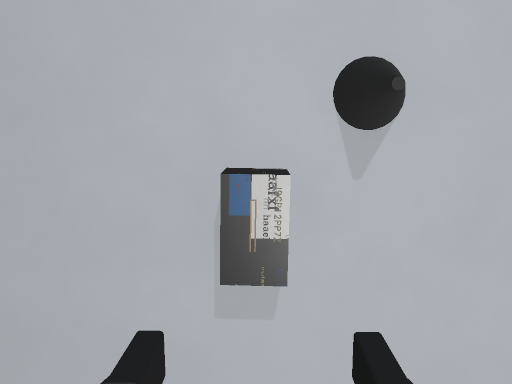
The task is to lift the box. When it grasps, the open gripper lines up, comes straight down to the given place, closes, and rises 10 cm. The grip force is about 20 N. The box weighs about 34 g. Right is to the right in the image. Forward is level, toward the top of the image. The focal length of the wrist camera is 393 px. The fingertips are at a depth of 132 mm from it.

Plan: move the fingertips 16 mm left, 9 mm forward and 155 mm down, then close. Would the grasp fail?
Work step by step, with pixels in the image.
Open fingertips: (194, 223) and (281, 223)
Their height above the table: 10 mm
Way in: a finger hits the box at (284, 246).
Answer: Yes

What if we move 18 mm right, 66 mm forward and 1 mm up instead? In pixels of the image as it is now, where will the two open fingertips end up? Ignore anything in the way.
(214, 157) and (419, 157)

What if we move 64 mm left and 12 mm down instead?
(3, 333) and (171, 334)

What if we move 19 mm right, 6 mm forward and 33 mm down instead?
(229, 295) and (381, 296)

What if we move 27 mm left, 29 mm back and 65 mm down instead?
(146, 334) and (269, 335)

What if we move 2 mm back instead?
(165, 359) and (352, 360)
